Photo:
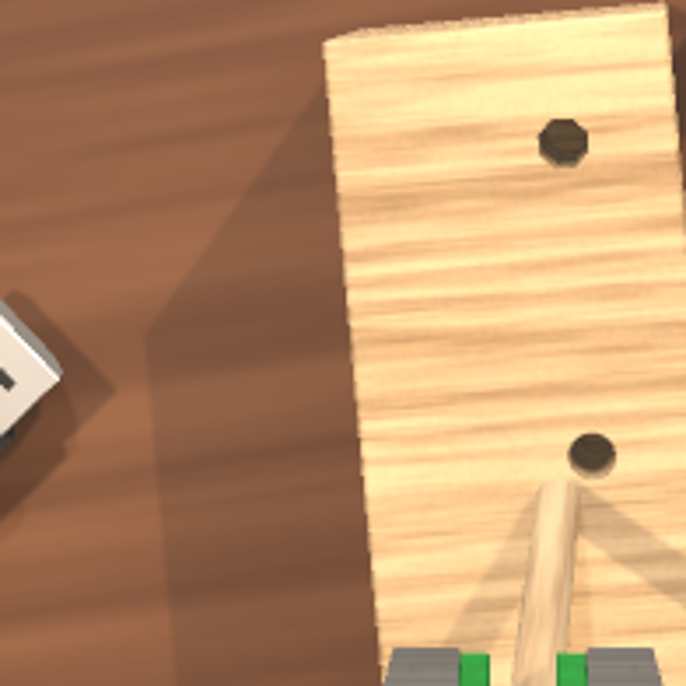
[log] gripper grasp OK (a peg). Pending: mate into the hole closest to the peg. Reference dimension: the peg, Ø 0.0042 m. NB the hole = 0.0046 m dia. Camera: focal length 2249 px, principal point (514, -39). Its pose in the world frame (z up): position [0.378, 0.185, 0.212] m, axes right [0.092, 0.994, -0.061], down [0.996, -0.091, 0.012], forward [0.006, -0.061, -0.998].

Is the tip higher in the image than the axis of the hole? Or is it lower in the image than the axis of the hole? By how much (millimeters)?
3.7 mm lower

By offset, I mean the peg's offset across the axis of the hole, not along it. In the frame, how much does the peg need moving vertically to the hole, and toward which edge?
3.7 mm, toward the top edge

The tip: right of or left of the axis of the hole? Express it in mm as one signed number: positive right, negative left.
-3.2

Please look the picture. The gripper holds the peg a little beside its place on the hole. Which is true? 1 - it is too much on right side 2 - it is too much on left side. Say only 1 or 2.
2

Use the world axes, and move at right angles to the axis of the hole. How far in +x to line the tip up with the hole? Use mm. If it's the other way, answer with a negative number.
-3.4

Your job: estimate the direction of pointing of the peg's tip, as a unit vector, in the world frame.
[-0.11, 0.01, -0.99]

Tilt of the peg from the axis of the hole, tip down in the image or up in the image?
up

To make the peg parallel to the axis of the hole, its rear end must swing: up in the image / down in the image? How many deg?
7° up
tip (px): (557, 499)
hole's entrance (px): (592, 457)
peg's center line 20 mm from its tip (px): (548, 584)
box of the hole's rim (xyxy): [568, 433, 616, 481]
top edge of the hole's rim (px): (592, 433)
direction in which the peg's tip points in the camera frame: [0.06, -0.13, 0.99]
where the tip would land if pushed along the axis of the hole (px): (558, 496)
